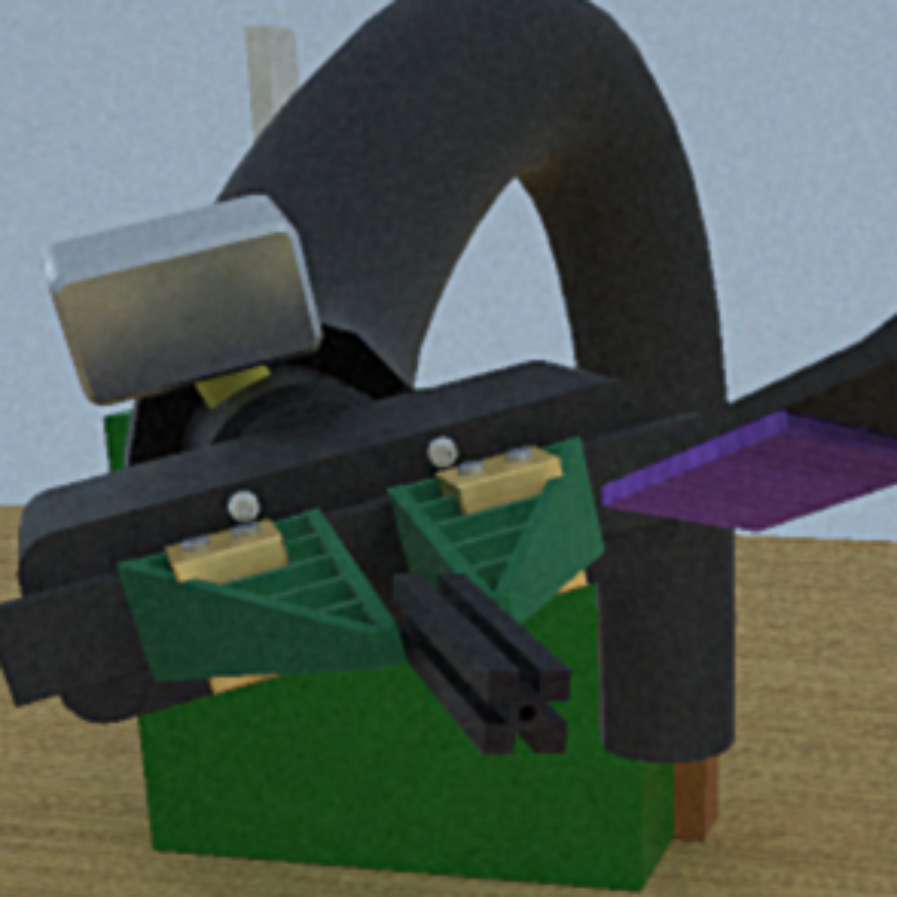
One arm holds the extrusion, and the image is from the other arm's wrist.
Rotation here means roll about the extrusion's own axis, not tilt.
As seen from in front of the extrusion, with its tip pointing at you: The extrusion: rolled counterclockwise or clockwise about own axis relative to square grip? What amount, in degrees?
Clockwise, 17 degrees
